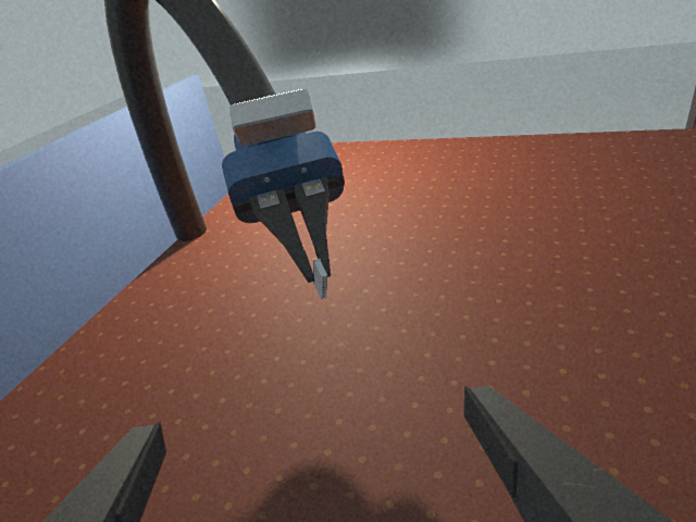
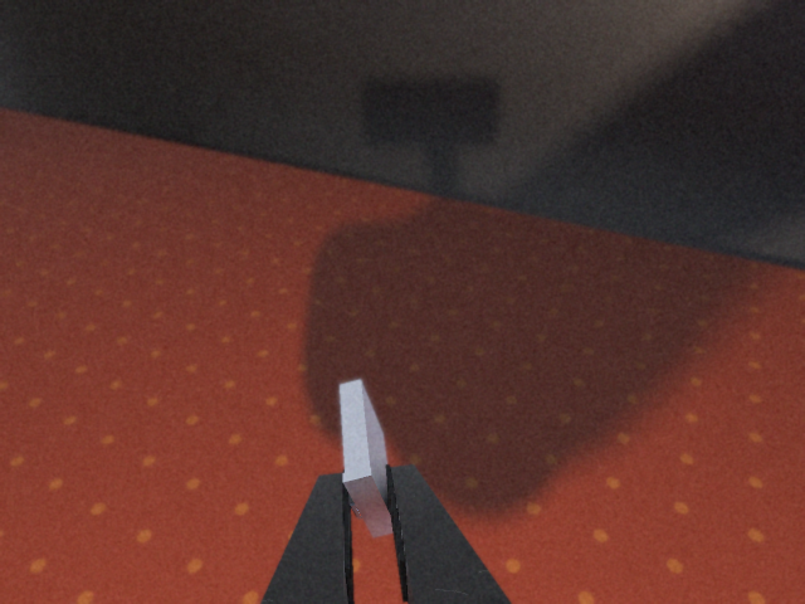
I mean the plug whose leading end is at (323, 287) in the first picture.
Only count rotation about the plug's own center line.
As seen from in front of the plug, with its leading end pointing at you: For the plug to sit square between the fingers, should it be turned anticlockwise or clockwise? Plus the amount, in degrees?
anticlockwise, 12 degrees
